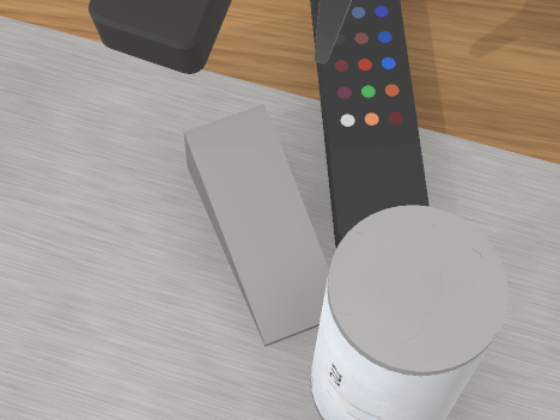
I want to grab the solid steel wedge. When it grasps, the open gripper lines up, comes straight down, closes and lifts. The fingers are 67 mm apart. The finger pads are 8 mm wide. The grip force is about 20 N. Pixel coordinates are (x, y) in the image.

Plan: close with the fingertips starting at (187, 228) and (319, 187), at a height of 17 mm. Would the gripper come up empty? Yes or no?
No
